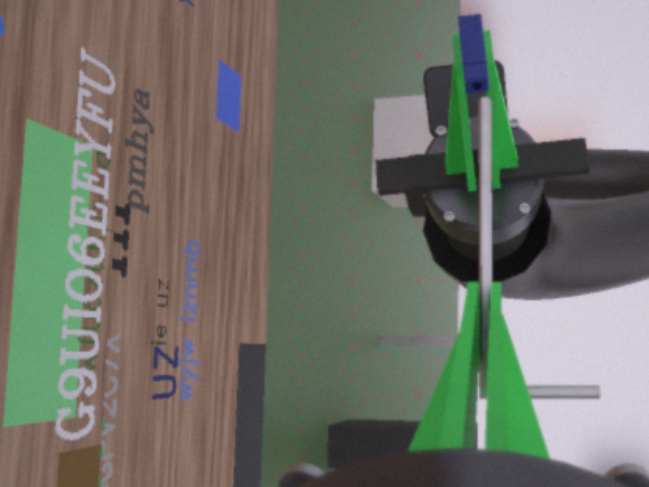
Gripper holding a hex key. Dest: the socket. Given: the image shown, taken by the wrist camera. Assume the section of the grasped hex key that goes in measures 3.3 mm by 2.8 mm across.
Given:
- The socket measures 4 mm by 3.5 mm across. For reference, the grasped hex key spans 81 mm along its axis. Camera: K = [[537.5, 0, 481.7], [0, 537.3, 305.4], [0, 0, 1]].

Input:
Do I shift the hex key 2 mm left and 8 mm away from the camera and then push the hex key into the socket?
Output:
Not yet. Swing the hex key's tail end 6° right and 5° toward the camera, pivoting on its tip. Then make that move, and slide it straight in.
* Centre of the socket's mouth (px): (477, 86)
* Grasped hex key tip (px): (484, 99)
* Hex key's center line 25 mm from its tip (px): (485, 185)
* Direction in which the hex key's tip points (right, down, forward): [0.00, -0.98, 0.19]
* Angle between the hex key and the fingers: 52°
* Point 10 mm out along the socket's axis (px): (480, 114)
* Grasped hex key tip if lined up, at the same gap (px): (480, 119)
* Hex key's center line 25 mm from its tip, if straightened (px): (494, 180)
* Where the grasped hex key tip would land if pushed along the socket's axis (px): (480, 65)
